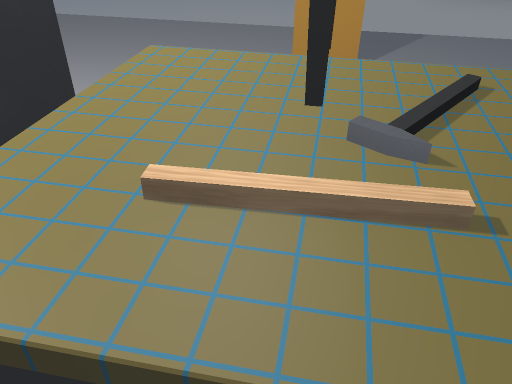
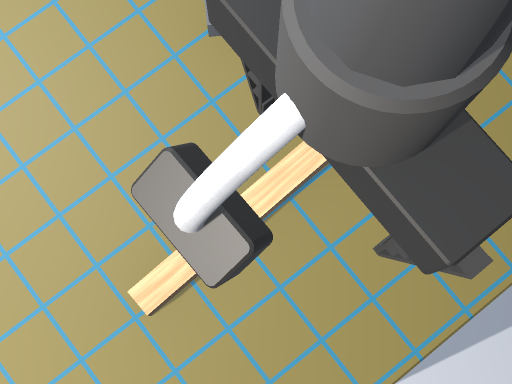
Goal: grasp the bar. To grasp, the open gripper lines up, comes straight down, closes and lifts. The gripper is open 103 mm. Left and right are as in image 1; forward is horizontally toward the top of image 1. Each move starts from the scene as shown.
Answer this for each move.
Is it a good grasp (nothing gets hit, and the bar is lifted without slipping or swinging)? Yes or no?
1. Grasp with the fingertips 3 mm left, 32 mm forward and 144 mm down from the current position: No
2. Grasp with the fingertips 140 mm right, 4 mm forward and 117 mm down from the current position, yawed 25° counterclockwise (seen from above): No
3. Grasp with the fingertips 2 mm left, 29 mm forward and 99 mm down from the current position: No
